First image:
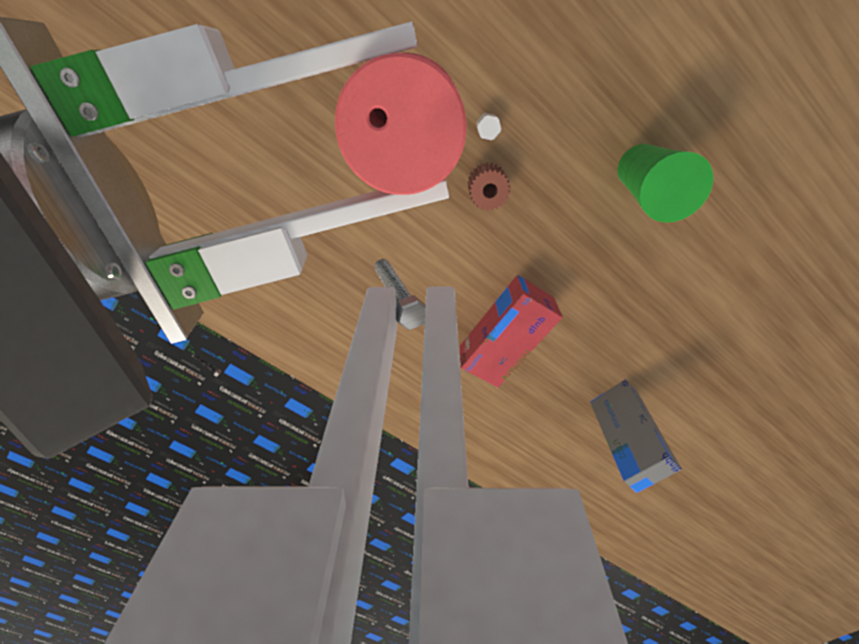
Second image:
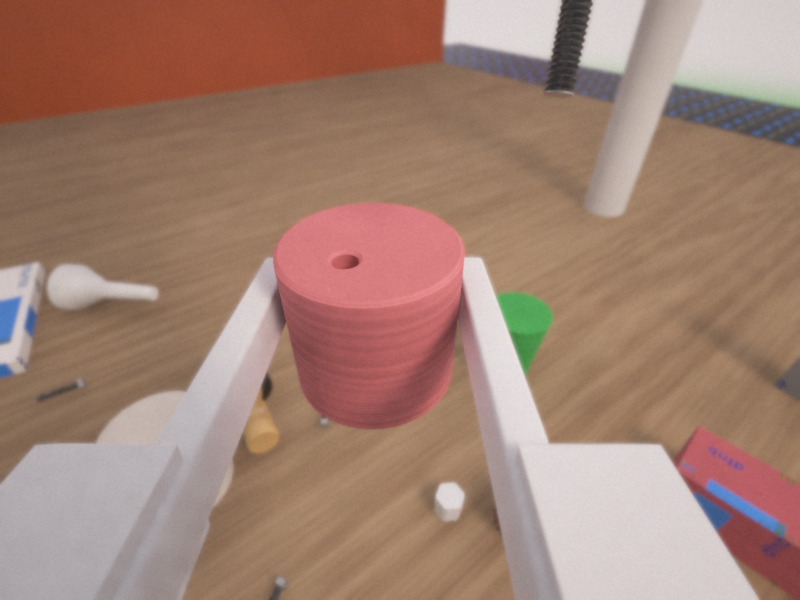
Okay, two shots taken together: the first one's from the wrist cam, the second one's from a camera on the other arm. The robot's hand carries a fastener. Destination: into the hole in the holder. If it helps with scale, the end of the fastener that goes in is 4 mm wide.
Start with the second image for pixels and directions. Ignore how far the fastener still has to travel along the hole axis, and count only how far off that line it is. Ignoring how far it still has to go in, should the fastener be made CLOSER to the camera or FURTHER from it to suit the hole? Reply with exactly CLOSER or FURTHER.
FURTHER
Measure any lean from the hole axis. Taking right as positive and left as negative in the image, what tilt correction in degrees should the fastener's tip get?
4°
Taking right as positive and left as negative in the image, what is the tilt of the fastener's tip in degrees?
-4°
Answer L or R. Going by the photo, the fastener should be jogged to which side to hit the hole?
L
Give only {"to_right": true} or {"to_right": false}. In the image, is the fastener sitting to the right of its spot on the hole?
{"to_right": true}
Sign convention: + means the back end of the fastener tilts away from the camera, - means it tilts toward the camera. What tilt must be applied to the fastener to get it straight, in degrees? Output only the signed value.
-20
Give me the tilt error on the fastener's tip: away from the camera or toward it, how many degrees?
Toward the camera, 20°
